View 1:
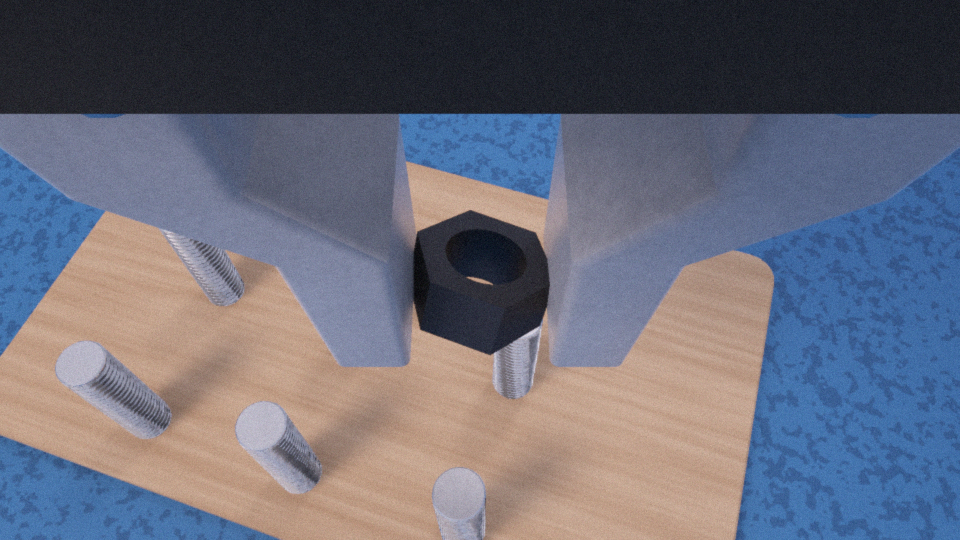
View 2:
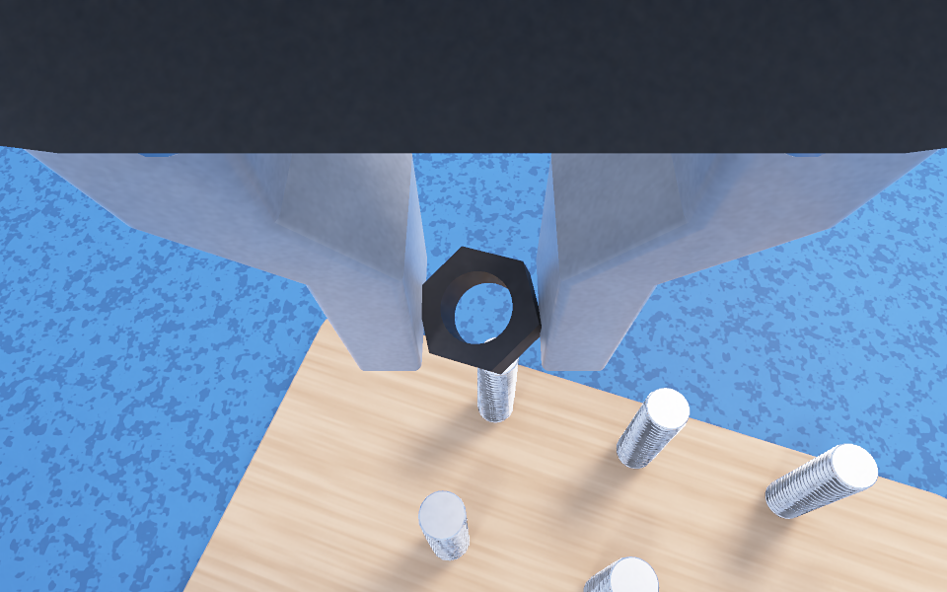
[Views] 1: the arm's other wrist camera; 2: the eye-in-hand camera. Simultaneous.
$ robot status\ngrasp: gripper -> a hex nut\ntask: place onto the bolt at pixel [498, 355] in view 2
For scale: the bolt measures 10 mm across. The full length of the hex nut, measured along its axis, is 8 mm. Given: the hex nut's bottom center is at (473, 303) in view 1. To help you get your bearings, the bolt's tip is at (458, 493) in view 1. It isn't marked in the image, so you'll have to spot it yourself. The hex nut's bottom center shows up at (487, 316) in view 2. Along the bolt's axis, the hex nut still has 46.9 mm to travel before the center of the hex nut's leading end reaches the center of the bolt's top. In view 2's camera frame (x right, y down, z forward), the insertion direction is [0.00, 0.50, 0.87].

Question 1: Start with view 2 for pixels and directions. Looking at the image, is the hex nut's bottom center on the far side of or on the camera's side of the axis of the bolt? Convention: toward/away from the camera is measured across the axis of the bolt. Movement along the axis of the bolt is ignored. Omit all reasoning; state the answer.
camera's side
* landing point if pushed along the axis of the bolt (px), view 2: (485, 414)
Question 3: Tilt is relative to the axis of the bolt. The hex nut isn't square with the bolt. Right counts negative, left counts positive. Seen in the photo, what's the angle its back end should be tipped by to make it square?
-11°
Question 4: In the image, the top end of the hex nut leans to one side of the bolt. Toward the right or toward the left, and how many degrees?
Toward the left, 11°
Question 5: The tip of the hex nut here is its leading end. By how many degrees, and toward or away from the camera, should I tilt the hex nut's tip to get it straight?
19 degrees, toward the camera.
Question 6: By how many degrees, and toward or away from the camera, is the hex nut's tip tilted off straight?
19 degrees, away from the camera.
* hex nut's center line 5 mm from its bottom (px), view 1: (480, 276)
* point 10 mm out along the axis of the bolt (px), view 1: (457, 479)
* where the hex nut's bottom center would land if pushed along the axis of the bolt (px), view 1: (475, 417)
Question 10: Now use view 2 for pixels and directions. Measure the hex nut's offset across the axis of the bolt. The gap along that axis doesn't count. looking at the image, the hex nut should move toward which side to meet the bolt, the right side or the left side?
the right side
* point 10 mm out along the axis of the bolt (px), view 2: (499, 336)
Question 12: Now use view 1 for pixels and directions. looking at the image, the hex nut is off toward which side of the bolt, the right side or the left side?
the right side
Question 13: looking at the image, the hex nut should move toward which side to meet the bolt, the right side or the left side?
the left side
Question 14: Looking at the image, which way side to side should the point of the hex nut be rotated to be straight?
Right
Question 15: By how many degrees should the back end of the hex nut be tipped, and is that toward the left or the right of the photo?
13°, toward the left.
